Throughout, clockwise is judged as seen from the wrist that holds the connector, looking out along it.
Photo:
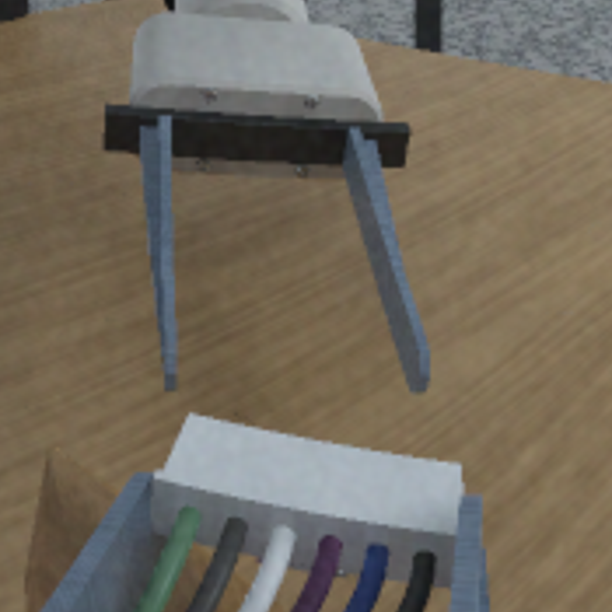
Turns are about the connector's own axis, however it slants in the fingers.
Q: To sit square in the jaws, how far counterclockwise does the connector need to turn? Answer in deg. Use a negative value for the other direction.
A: 11.2
